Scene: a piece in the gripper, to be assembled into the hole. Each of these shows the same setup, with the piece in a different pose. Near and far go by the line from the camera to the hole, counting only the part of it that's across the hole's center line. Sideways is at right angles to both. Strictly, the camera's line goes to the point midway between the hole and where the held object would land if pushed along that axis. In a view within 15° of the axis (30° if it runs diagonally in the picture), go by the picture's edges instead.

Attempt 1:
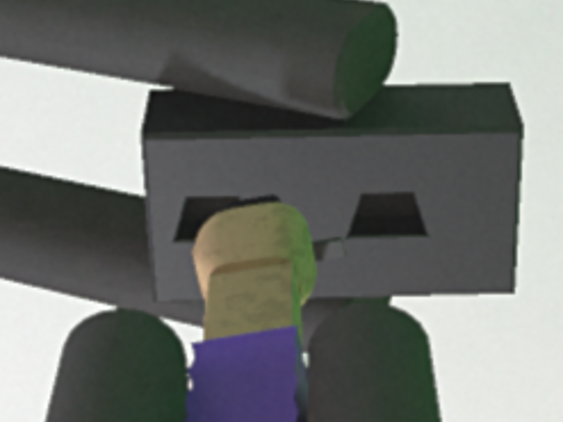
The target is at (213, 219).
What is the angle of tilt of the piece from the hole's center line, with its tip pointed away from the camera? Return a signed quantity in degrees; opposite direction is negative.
0.0
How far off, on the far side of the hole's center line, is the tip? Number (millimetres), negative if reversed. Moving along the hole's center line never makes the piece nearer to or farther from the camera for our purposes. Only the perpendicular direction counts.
-7.9
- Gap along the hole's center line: 11.0 mm

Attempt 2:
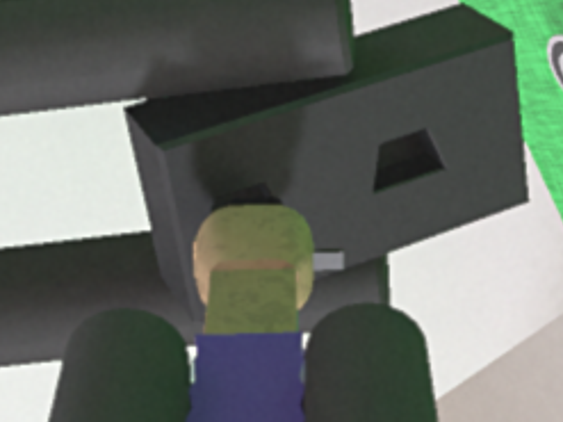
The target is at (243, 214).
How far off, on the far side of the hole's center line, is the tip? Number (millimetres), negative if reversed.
0.0
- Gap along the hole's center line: 1.7 mm

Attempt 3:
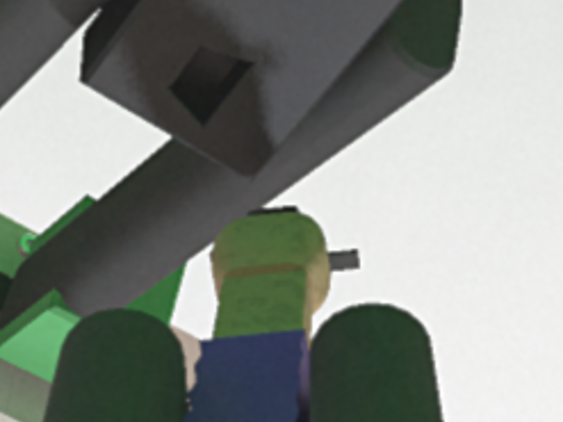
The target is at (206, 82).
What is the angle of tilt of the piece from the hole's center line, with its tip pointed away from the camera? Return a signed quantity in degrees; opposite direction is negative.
6.3
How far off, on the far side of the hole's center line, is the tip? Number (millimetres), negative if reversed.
19.4
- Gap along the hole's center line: 6.0 mm

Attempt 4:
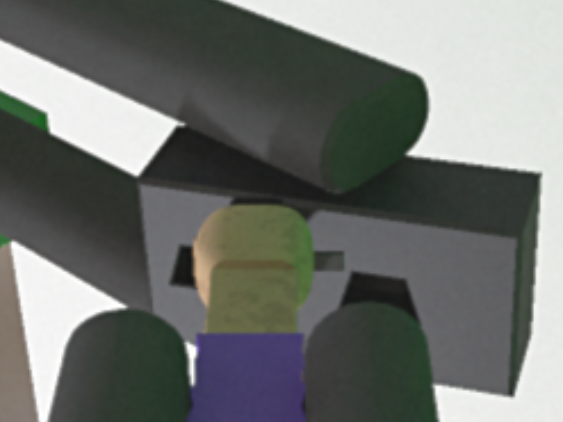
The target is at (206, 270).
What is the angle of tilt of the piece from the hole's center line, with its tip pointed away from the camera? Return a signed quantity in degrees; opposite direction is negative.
12.3
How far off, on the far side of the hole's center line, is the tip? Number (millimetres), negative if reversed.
-14.8
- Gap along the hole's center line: 1.1 mm

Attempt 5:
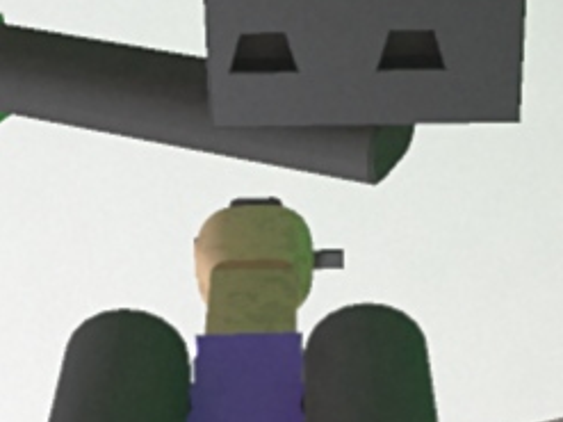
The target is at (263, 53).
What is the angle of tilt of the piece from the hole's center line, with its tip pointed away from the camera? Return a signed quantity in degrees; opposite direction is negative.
0.0
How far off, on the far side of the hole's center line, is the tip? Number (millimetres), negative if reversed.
0.0
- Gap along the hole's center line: 55.6 mm

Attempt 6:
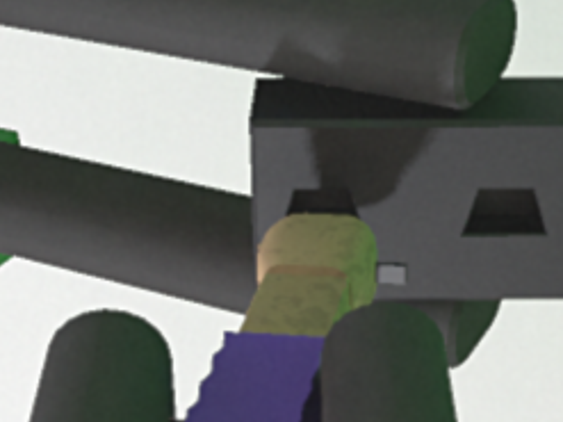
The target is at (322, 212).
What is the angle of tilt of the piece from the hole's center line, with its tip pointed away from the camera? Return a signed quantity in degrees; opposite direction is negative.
0.2
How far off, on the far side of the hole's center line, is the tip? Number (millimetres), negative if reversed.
-0.1
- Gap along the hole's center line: 2.9 mm

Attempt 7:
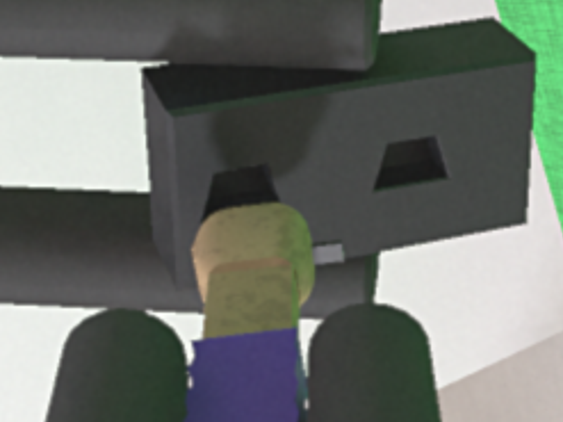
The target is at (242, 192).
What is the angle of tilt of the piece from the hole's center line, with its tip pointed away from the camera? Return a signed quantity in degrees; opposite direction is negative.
8.2
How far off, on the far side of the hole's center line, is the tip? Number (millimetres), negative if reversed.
1.5
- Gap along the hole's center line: 3.9 mm

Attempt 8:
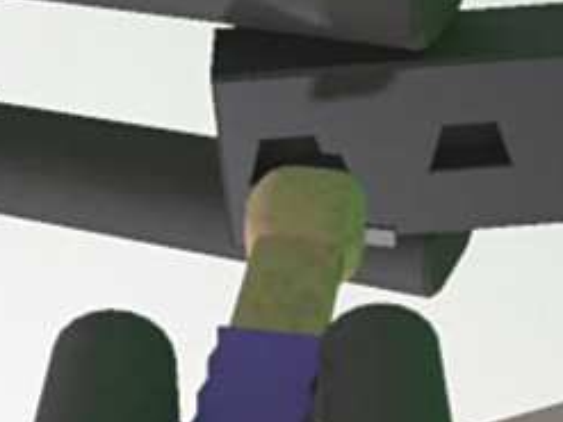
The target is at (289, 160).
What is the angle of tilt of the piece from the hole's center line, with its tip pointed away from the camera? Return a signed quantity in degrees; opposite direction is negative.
-6.7
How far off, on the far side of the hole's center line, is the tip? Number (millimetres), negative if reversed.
-3.9
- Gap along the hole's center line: 8.4 mm
